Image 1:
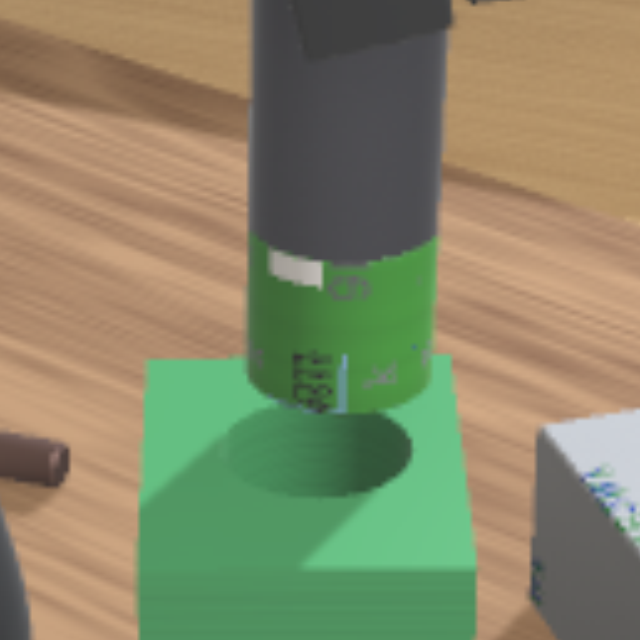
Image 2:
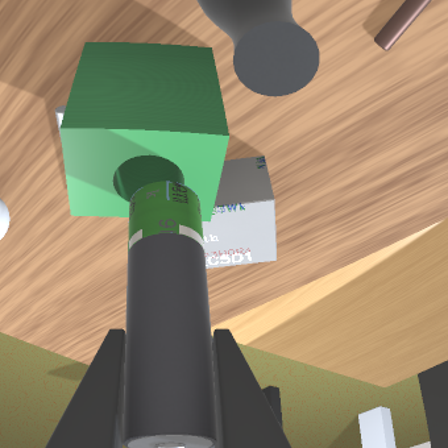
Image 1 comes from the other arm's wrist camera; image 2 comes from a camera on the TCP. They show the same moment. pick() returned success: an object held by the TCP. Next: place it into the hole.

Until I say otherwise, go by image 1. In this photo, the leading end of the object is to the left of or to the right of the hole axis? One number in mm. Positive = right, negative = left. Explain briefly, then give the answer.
Tip at (338, 372), hole at (316, 448)
Gap along the axis ≈ 7.0 mm
Pushed straight in, it lands at (338, 425)
Its miss has a component of 21.3 px right
Scale that way ≈ 8.83 px/mm
Offset = 21.3 / 8.83 = 2.4 mm
So: 2.4
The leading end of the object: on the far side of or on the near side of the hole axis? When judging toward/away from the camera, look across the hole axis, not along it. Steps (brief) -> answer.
Image 1: tip at (338, 372), hole at (316, 448)
Image 2: tip at (164, 205), hole at (148, 182)
Let g be the gap along the axis, d the offset away from image 1's camera, and s the offset to the right in image 1
s ≈ 2.4 mm
In image 1 it looks 8.6 mm out along the axis: 0.86 g + 0.52 d = 8.6
In image 2 it looks 5.0 mm across the axis (right is positive): 1.0 d - 0.05 s = 5.0
Solving: g = 6.9 mm, d = 5.1 mm
So: Far side
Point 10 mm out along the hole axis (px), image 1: (316, 372)
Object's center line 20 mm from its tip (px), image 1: (343, 214)
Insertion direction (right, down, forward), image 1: [0.05, 0.86, 0.51]
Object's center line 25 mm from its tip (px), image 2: (166, 275)
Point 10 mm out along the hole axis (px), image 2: (148, 205)
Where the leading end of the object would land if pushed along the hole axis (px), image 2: (164, 189)
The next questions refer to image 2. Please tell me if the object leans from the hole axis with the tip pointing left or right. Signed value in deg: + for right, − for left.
-1
